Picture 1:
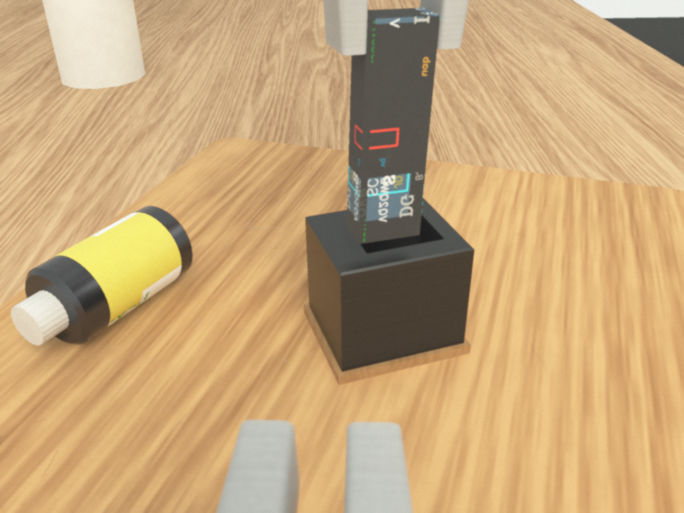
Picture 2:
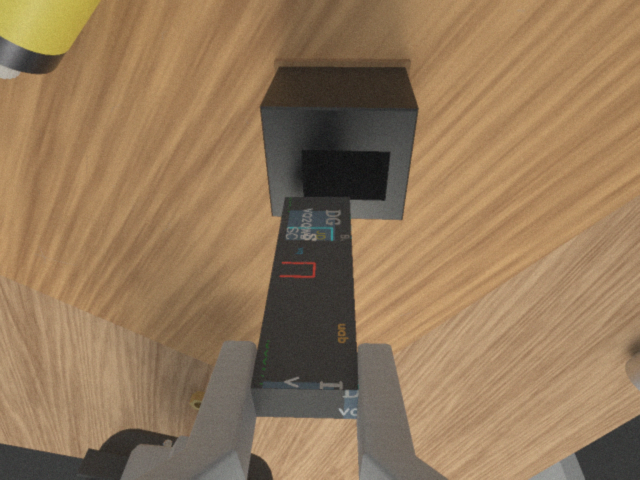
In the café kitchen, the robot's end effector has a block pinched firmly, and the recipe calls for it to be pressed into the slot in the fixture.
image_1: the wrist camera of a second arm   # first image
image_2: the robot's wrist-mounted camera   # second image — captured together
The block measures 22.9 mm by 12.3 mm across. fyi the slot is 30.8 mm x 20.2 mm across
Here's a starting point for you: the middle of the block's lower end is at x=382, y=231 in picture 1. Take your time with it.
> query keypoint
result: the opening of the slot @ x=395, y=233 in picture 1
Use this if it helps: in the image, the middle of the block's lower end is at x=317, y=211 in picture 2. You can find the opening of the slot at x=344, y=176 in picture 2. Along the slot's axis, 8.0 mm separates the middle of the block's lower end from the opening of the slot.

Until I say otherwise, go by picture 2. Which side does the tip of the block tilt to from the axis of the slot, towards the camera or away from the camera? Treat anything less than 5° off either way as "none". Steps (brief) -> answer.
If it were straight, the block would be seen about 35° from end-on
It's seen about 35° from end-on
Its tail end leans 35 - 35 = 0°
So: none

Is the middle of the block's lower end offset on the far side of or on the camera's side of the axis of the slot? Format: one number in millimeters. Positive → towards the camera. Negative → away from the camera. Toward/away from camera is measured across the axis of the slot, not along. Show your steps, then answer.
Picture 2: tip at x=317, y=211, slot at x=344, y=176
Picture 1: tip at x=382, y=231, slot at x=395, y=233
Let g be the gap along the axis, d the offset away from picture 2's camera, and s the offset to the right in picture 2
s ≈ -8.8 mm
In picture 2 it looks 12.7 mm out along the axis: 0.5 g + 0.86 d + 0.05 s = 12.7
In picture 1 it looks 0.5 mm out along the axis: 0.87 g - 0.47 d + 0.17 s = 0.5
Solving: g = 8.0 mm, d = 10.6 mm
So: -10.6

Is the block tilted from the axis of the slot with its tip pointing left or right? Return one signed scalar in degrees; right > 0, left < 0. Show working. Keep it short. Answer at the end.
Tip at x=317, y=211
50 mm back along its center line: x=310, y=319
If it were straight, that would be at x=304, y=319
The difference has a component of 6.4 px right
At about 3.76 px/mm, that's 6.4 / 3.76 = 1.7 mm
Its tail end leans asin(1.7 / 50) = 2° that way, so its tip points left
So: -2
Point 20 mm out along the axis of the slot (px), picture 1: x=397, y=185
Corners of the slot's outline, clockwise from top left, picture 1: x=348, y=227, x=421, y=214, x=444, y=239, x=366, y=253
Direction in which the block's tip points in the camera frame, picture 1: [-0.02, 0.86, 0.52]
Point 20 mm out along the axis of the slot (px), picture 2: x=343, y=208
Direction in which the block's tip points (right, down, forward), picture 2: [0.03, -0.63, 0.77]
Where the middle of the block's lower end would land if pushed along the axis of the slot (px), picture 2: x=319, y=198
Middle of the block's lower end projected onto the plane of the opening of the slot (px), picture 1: x=382, y=250
